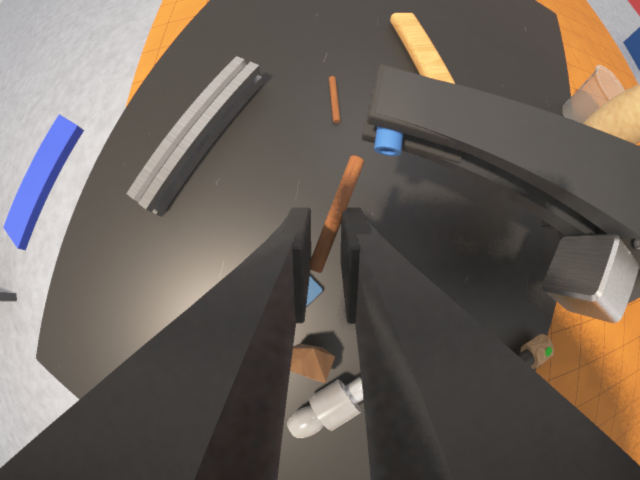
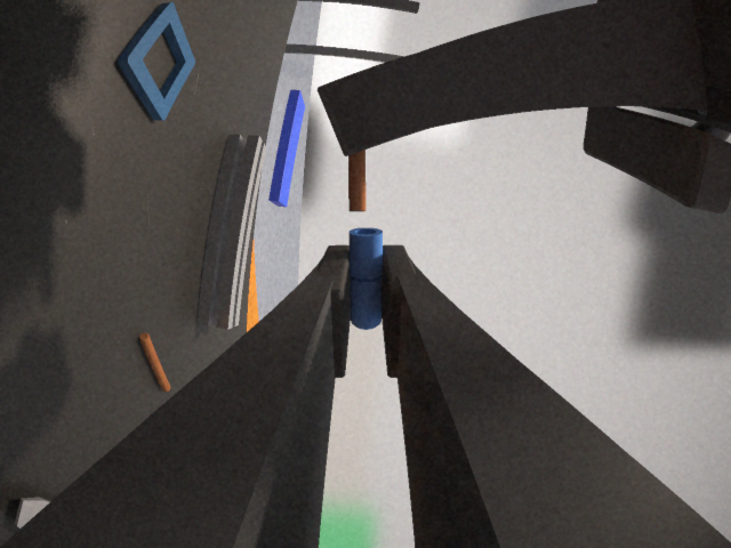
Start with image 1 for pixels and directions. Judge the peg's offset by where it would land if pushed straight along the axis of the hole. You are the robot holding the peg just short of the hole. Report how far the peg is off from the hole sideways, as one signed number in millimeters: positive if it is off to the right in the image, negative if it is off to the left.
-8.9 mm
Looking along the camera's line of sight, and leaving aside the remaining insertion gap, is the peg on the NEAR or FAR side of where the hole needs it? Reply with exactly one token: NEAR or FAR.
FAR
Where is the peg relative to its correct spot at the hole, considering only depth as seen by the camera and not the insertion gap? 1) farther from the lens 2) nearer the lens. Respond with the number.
1
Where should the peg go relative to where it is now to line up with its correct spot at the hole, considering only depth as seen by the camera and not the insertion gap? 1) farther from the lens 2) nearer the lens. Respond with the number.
2
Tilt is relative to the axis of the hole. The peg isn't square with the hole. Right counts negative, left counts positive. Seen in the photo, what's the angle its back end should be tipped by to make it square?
-12°
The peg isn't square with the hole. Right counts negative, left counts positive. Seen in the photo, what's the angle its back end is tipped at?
12°
